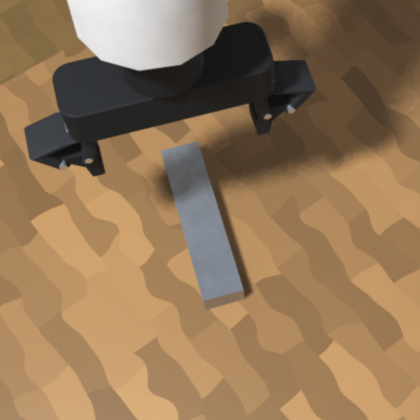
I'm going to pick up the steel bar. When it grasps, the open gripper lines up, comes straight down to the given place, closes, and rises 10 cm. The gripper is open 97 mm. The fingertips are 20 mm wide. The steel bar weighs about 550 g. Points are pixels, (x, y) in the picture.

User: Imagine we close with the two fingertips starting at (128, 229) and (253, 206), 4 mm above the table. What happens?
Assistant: It's held firmly, and lifts cleanly.
